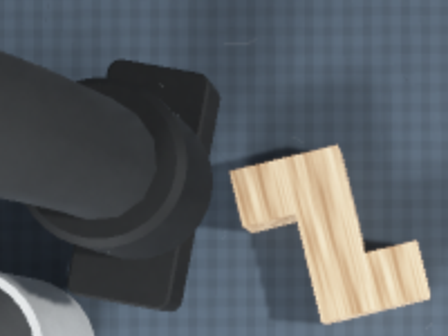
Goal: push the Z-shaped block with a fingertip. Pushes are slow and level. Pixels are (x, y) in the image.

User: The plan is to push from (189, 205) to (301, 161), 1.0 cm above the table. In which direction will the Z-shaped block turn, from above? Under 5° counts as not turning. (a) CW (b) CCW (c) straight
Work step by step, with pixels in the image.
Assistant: In the image, it goes mostly right.
The center of mass is at (332, 236).
The push's line passes above the center of mass.
Pushing right, above the center of mass, turns it clockwise.
Answer: a
